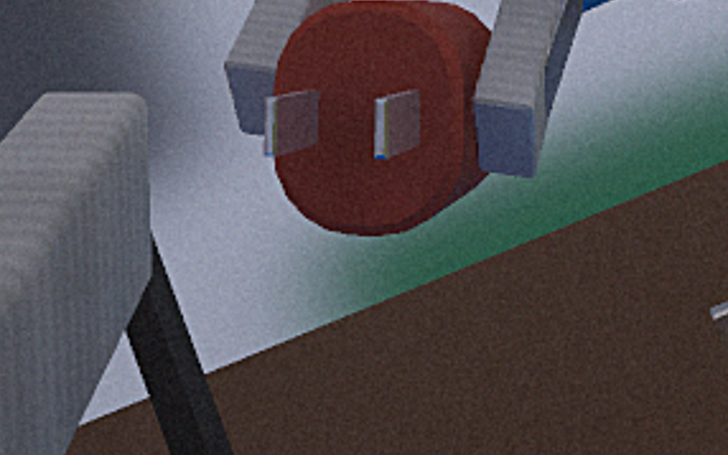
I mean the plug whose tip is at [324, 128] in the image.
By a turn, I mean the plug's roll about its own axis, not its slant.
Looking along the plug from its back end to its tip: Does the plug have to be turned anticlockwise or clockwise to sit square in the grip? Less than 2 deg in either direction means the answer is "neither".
Anticlockwise
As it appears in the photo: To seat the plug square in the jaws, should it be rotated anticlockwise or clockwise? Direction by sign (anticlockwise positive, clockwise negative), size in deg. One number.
-8
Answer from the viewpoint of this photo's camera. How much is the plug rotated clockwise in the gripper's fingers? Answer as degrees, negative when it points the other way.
-8
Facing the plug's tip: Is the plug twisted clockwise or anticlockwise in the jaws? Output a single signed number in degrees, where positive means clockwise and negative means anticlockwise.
-8
